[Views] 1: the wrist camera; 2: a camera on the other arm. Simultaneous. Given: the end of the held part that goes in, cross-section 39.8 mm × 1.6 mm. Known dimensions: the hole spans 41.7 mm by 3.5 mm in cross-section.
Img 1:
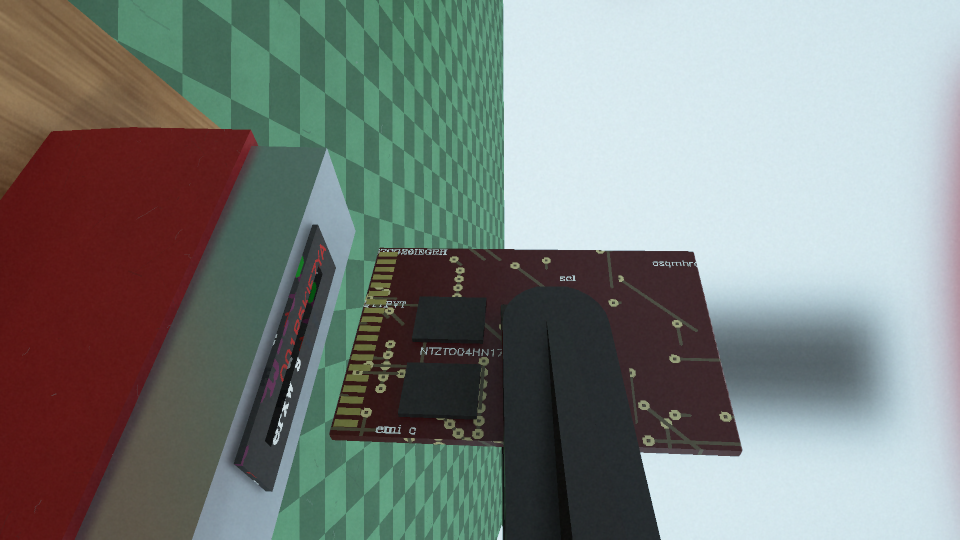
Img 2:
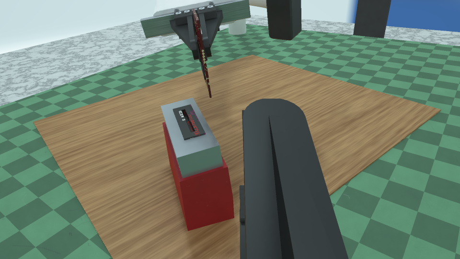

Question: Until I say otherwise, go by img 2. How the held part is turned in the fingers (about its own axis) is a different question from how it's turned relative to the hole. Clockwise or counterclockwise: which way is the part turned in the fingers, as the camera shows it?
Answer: counterclockwise
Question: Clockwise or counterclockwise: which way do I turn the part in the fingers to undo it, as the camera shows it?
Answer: clockwise
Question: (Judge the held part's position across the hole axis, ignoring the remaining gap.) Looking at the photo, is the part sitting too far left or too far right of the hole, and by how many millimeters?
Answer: Too far right, 21.8 mm
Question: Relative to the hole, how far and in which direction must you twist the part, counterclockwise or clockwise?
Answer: Twist it 8° counterclockwise.
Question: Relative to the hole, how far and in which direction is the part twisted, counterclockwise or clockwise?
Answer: It's twisted 8° clockwise.
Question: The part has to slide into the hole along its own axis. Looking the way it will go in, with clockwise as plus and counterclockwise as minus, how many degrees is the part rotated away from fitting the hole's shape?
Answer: +8°
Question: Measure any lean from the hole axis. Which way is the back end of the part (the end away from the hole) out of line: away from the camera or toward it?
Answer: Toward it
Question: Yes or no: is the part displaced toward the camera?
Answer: No
